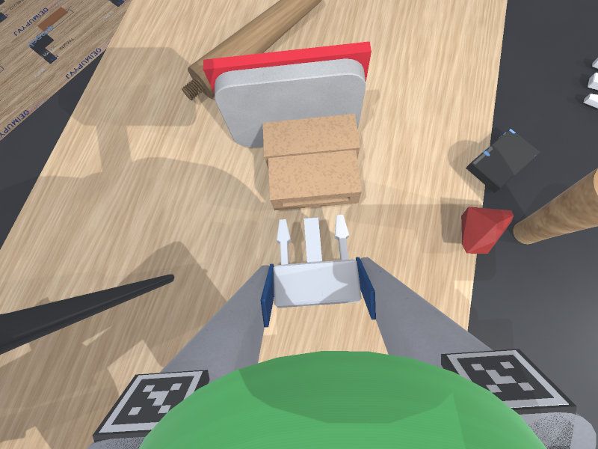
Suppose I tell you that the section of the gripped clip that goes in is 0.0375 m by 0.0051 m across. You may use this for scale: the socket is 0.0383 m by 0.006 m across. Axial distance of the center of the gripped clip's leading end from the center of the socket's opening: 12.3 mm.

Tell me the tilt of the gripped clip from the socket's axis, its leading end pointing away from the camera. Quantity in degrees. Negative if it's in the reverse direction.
4

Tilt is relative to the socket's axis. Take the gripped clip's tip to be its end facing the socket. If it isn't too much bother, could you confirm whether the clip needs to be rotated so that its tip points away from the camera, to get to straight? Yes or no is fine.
No

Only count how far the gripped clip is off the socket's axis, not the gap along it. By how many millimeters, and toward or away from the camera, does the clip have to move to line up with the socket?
7 mm away from the camera.

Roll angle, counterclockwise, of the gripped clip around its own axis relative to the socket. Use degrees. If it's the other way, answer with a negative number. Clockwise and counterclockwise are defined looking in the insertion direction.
0

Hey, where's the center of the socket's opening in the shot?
[315, 201]

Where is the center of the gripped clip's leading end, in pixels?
[311, 219]

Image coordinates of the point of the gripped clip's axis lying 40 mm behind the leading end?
[317, 295]

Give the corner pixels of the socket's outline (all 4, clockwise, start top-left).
[281, 202], [350, 196], [349, 200], [282, 206]

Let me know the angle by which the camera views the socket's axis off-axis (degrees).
69°

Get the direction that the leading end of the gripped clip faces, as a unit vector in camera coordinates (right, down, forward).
[-0.06, -0.93, 0.37]

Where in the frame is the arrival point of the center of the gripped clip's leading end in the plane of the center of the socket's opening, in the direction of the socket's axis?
[309, 197]

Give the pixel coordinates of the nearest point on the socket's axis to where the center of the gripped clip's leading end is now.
[317, 222]
